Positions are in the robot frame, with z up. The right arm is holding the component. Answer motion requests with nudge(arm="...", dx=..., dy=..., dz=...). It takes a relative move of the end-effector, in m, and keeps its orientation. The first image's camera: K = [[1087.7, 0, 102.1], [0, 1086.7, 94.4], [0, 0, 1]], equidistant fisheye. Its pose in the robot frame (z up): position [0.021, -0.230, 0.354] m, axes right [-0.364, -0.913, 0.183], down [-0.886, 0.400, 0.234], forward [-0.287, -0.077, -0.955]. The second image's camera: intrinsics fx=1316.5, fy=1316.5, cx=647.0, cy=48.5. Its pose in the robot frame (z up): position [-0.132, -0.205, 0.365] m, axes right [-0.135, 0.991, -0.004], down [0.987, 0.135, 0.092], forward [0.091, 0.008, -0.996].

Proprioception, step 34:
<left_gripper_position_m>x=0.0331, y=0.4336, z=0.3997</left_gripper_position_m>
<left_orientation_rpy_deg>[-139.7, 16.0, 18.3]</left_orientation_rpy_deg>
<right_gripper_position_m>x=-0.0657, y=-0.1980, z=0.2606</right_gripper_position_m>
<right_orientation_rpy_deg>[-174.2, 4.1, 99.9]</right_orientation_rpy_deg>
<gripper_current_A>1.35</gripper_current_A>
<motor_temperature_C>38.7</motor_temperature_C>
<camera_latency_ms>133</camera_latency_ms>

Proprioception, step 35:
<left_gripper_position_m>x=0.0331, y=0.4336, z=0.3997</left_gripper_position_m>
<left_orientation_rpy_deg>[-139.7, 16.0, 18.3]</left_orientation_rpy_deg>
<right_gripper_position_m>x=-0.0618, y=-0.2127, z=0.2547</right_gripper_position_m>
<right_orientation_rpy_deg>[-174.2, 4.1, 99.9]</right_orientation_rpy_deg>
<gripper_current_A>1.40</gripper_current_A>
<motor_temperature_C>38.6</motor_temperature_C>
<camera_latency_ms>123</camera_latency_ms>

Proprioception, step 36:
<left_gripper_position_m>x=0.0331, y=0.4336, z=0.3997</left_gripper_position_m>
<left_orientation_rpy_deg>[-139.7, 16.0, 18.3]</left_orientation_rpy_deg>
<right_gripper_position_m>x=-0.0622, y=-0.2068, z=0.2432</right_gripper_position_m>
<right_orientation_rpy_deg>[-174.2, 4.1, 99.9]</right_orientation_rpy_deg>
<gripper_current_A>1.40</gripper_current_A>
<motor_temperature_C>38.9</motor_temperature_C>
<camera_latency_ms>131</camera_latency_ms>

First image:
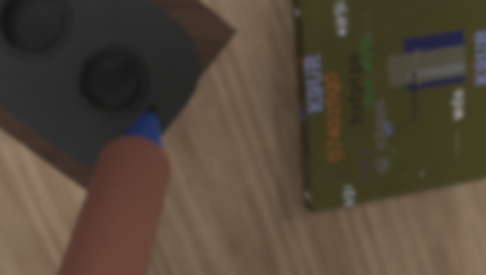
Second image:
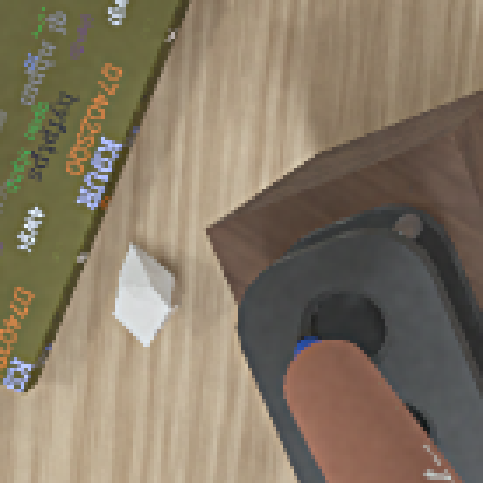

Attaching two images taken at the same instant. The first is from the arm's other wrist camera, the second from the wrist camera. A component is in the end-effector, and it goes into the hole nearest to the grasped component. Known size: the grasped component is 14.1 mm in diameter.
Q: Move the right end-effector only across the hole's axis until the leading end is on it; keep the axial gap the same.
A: nudge(arm="right", dx=0.0034, dy=0.0043, dz=0.0000)
